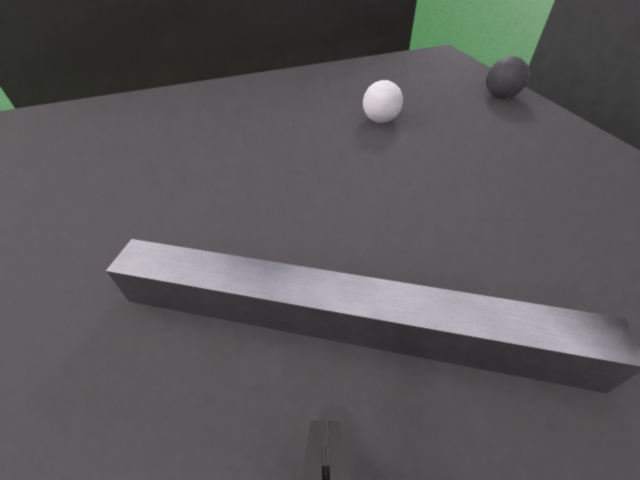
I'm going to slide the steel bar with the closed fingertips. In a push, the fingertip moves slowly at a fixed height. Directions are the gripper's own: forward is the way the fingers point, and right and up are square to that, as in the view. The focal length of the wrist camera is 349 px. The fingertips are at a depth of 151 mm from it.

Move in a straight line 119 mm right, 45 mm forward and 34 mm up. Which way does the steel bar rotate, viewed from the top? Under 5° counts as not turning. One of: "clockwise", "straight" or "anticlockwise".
anticlockwise
